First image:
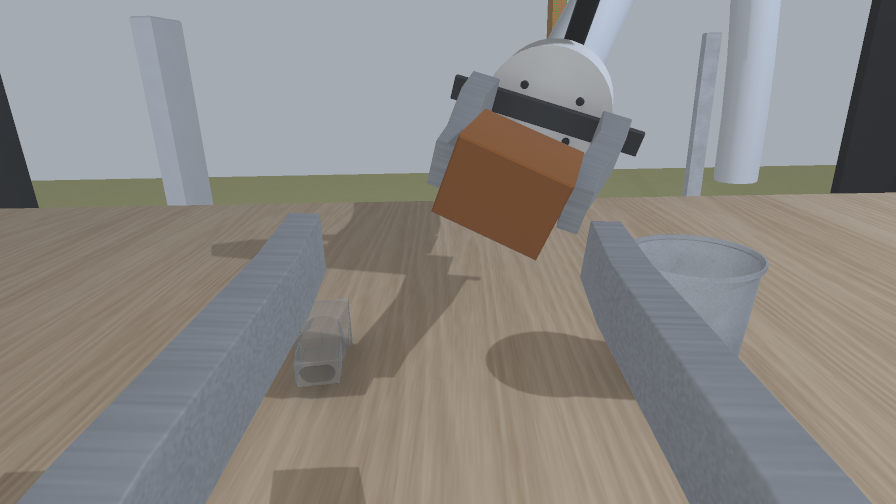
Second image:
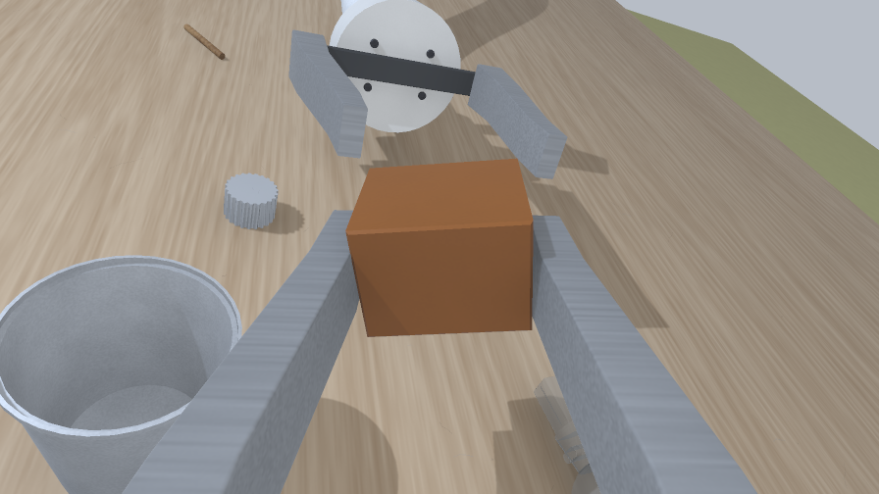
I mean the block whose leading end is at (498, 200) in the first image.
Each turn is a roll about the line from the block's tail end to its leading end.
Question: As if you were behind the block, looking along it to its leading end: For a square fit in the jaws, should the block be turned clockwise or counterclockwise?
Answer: Clockwise

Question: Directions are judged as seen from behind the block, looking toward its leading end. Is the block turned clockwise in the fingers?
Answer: No
